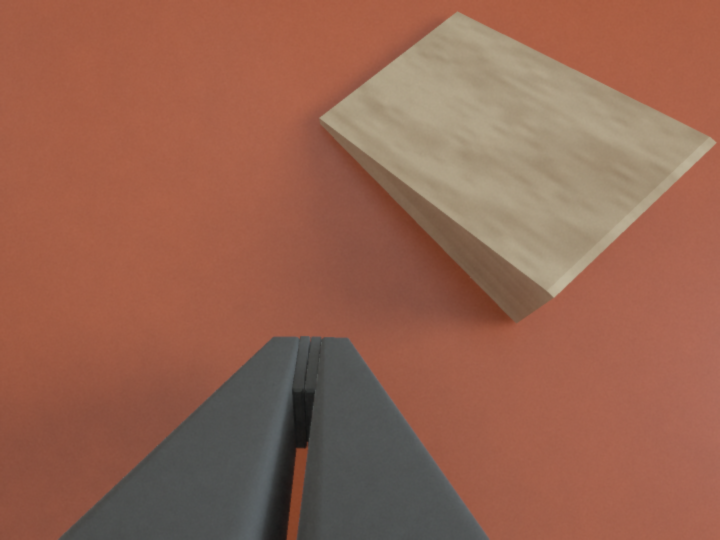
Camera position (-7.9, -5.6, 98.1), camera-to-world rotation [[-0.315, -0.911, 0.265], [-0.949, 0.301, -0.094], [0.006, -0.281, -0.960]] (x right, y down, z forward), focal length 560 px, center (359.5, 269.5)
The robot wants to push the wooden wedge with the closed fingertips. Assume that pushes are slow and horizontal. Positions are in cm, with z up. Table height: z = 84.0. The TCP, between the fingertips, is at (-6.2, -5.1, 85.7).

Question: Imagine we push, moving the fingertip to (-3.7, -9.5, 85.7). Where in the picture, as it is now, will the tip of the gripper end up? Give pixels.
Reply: (456, 205)

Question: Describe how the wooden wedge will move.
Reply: It slides along with almost no turn.

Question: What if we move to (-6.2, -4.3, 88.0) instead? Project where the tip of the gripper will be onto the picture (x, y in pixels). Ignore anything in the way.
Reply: (259, 363)

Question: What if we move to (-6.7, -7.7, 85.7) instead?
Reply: (429, 348)

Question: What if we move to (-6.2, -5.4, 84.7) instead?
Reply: (328, 362)

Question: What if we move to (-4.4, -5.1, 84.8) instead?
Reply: (292, 295)
